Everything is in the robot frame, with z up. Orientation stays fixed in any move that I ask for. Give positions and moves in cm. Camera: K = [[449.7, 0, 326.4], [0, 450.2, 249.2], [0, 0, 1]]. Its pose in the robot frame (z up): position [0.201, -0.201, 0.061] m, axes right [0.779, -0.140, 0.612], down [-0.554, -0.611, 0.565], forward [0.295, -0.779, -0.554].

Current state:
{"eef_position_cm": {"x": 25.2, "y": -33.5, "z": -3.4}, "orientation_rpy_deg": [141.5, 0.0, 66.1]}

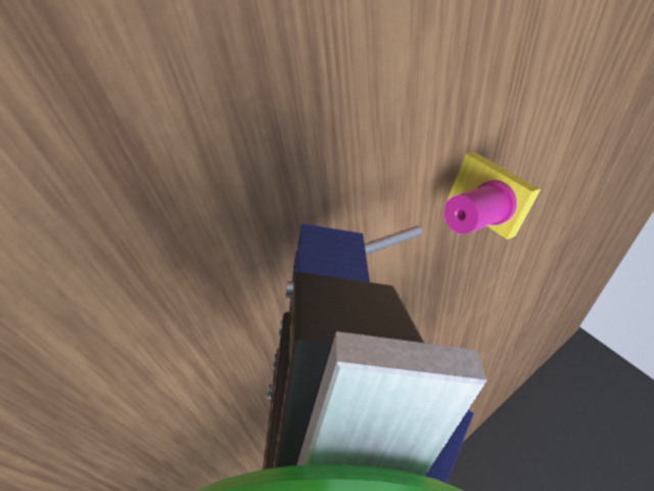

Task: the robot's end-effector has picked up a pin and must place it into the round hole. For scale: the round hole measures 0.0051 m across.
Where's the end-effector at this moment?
{"x": 25.2, "y": -33.5, "z": -3.4}

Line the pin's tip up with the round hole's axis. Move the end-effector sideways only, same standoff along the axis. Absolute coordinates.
{"x": 25.2, "y": -33.5, "z": -3.4}
